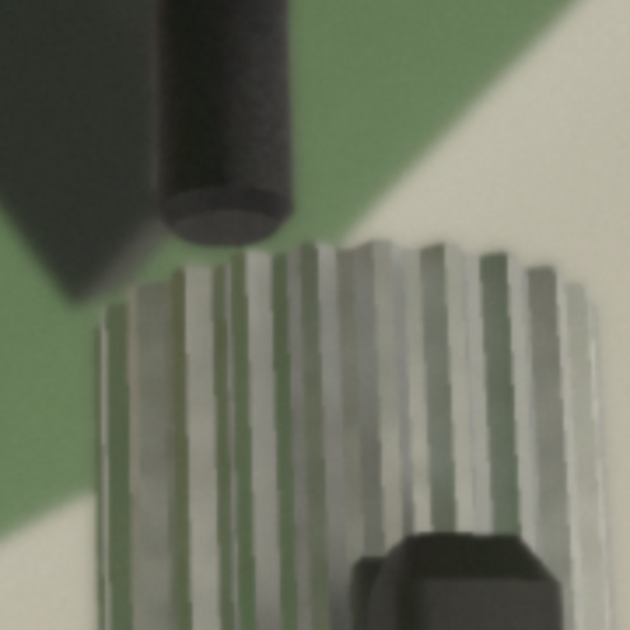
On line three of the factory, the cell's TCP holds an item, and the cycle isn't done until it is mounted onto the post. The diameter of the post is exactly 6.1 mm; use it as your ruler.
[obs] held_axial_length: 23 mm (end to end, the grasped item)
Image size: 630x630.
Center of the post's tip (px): x=225, y=230
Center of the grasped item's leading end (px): x=342, y=327
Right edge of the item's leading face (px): x=576, y=318
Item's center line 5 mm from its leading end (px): x=346, y=441
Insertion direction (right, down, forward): [-0.01, -0.98, 0.20]
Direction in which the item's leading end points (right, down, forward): [-0.01, -0.98, 0.20]
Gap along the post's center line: 4.2 mm
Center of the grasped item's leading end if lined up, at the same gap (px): x=227, y=325
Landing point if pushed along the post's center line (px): x=339, y=233
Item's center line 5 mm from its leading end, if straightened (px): x=346, y=441
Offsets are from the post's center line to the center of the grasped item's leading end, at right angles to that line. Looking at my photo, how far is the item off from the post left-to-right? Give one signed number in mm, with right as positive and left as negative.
+4.8 mm
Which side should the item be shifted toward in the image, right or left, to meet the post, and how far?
Left, 4.8 mm
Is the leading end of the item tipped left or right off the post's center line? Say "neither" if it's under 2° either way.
neither
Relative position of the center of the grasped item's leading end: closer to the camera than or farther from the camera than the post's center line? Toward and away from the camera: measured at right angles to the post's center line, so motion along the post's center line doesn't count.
Farther
